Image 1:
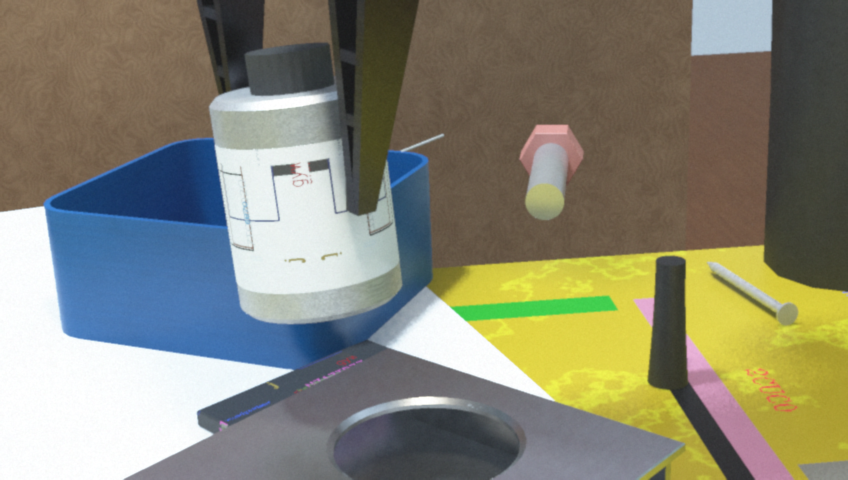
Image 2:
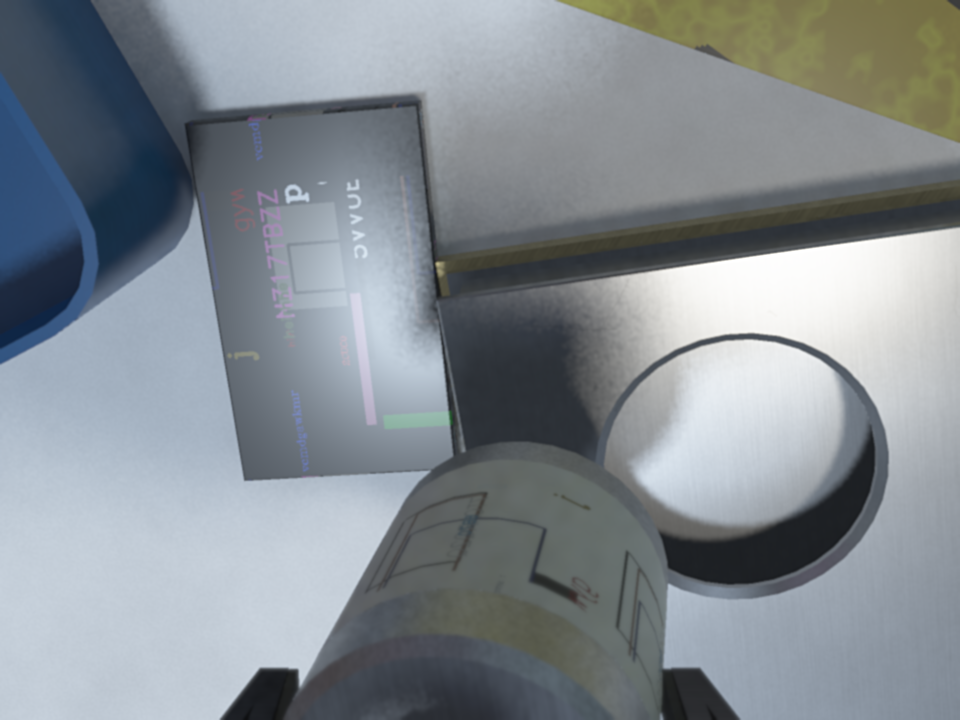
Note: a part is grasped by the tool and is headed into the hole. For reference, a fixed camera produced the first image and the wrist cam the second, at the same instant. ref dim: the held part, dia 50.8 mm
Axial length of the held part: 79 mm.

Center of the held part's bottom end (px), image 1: (322, 299)
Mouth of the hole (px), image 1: (426, 441)
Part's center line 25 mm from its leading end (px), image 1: (311, 222)
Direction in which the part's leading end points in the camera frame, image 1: [0.11, 0.96, 0.25]
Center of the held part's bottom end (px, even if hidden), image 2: (527, 566)
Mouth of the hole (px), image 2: (740, 471)
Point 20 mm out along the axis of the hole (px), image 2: (755, 513)
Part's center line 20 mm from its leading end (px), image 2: (510, 624)
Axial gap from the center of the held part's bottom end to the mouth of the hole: 35 mm
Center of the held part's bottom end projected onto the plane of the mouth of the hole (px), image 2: (532, 486)
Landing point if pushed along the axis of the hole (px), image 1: (329, 400)

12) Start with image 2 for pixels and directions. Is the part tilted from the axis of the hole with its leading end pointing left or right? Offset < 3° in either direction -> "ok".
Right

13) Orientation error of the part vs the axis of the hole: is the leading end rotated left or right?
Right

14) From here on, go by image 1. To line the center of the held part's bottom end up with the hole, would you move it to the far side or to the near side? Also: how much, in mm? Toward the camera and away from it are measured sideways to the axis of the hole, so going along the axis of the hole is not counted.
32 mm to the near side

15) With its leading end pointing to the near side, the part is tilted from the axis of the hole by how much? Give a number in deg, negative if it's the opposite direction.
+5
